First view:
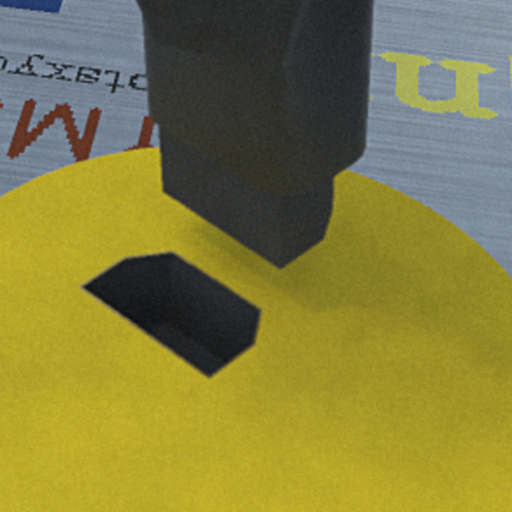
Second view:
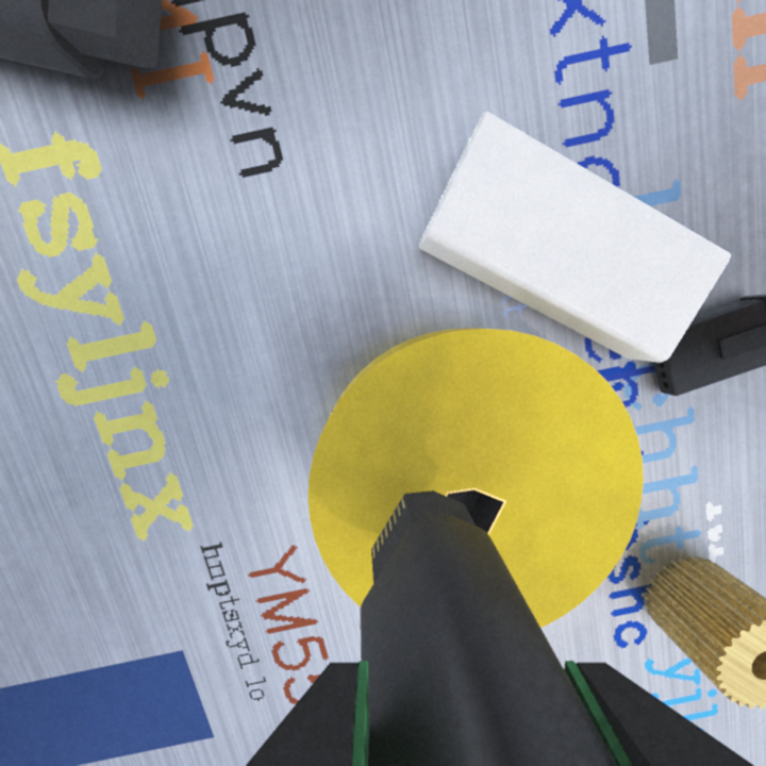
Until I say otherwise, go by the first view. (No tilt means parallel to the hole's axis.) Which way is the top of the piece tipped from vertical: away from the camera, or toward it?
toward
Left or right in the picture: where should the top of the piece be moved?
Right
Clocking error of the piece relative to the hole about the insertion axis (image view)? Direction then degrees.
CW 4 deg
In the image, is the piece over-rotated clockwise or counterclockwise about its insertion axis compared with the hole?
clockwise
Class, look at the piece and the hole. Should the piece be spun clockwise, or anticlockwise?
anticlockwise
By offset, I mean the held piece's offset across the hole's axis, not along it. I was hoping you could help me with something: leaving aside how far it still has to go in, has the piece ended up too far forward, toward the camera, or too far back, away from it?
back
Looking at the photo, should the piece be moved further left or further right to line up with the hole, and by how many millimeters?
Further left, 8.4 mm
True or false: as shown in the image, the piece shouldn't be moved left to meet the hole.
False
